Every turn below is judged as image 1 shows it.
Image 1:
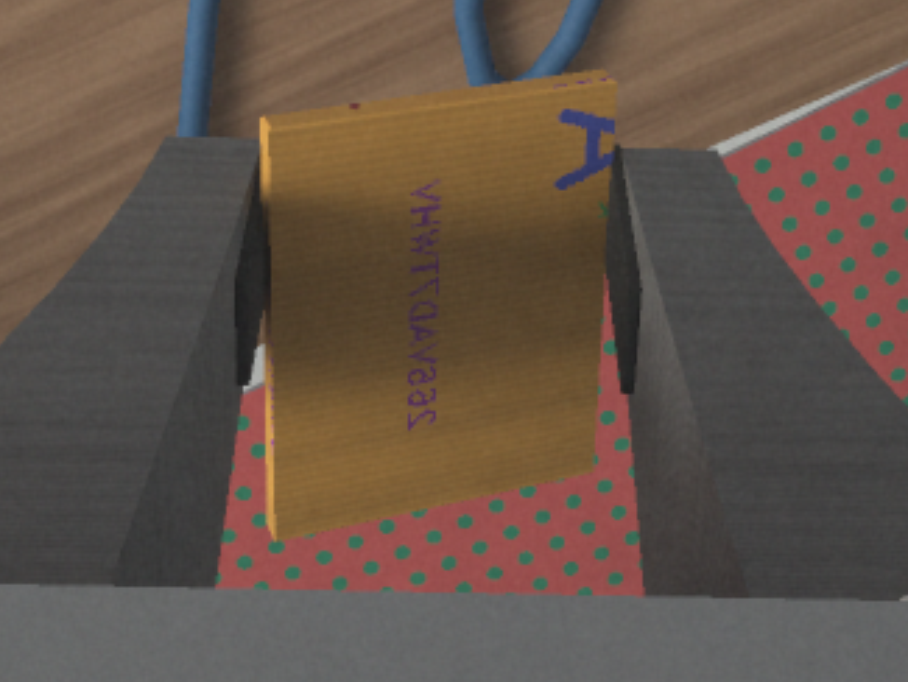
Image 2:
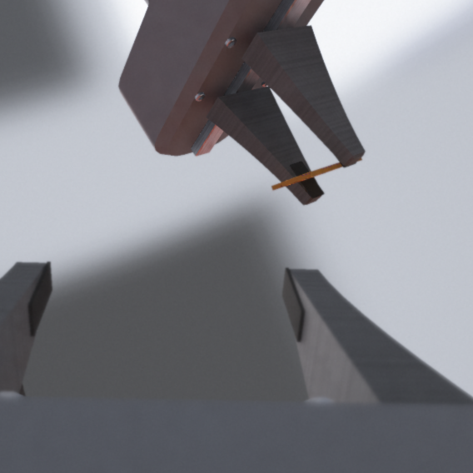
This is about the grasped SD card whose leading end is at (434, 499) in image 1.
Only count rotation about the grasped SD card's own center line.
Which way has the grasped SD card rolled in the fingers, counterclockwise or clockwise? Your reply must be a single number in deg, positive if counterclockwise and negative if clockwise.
20.3
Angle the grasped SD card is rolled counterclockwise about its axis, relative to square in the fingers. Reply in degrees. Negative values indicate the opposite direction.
20.3
